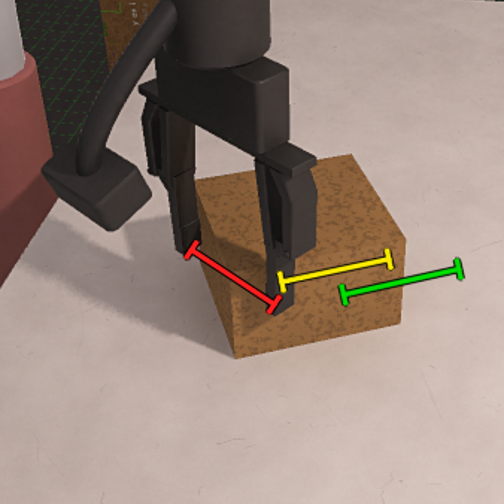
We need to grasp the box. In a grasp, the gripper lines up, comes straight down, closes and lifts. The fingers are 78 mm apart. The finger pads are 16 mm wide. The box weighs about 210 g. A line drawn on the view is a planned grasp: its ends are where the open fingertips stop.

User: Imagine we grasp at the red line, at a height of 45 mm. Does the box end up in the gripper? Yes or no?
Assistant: No
